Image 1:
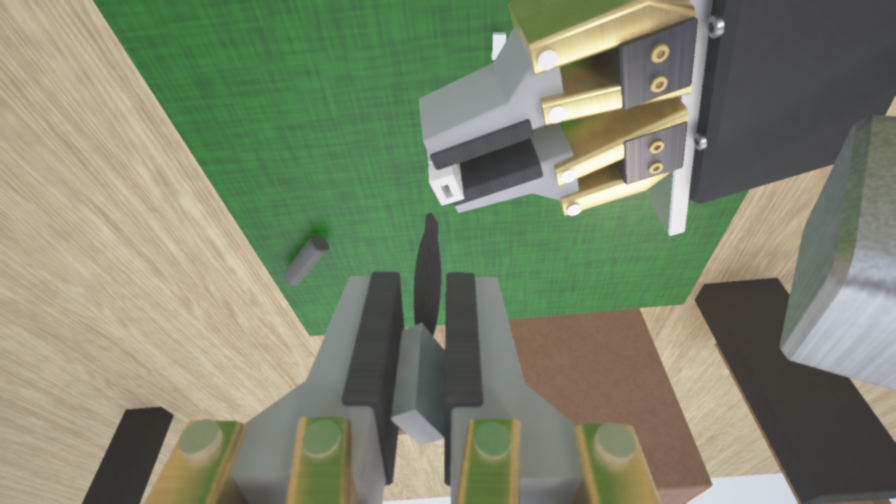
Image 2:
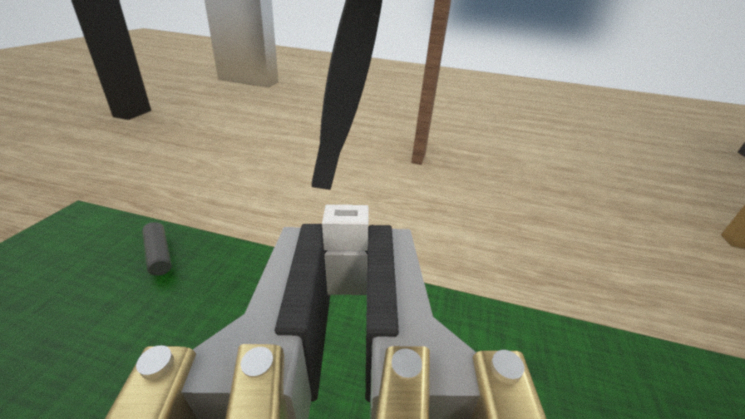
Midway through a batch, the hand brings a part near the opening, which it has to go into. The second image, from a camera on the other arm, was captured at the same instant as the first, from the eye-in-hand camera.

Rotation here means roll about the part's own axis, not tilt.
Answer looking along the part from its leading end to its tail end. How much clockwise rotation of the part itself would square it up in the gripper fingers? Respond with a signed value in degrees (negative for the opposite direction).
-29
